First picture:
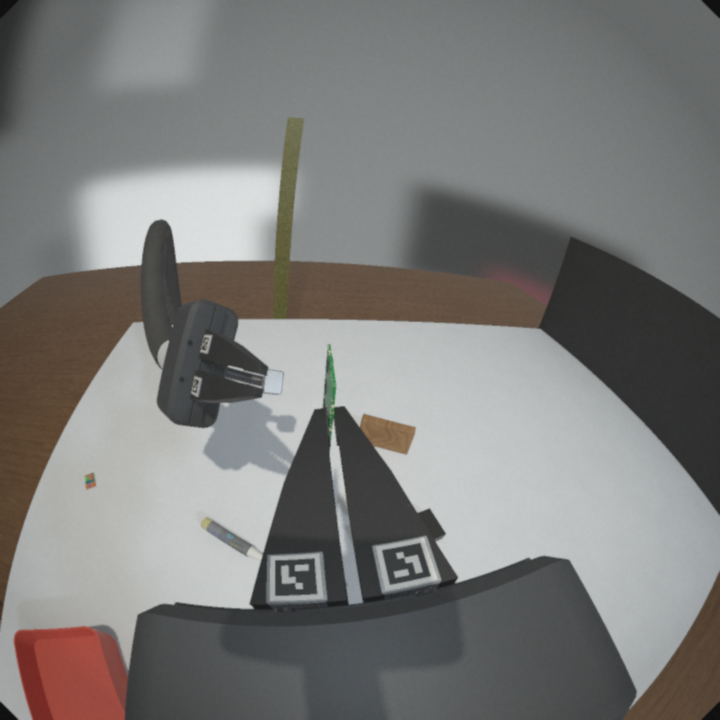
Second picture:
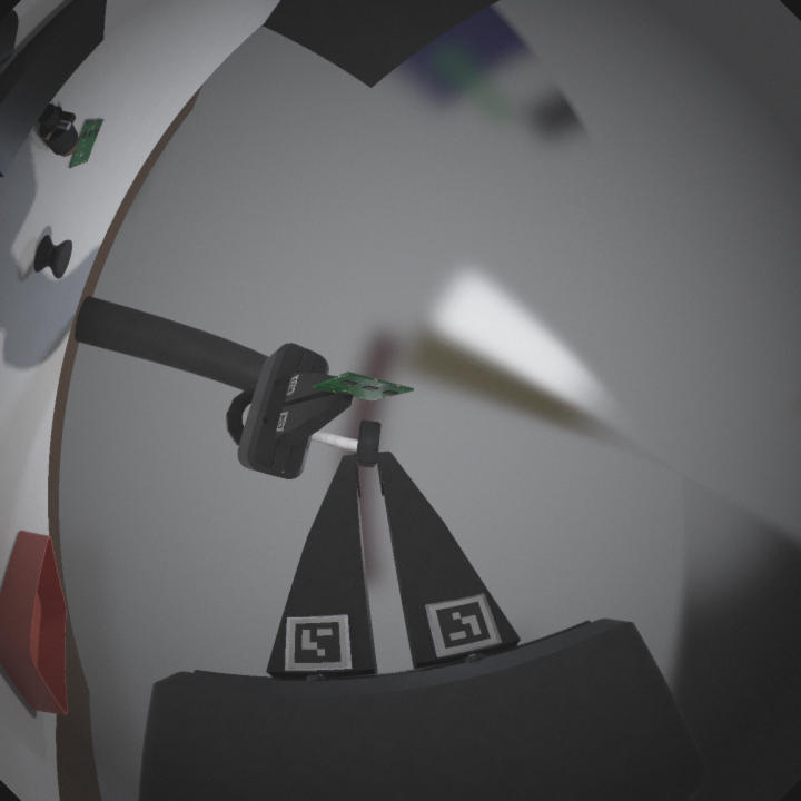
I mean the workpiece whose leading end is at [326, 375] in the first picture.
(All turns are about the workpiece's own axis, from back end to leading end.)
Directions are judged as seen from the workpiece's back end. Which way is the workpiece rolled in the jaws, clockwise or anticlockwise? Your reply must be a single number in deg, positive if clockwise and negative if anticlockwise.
9

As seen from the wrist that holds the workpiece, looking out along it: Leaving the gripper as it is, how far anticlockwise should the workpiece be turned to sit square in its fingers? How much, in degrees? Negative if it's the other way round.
9

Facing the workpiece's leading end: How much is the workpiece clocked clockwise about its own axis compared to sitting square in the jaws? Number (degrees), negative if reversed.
-9
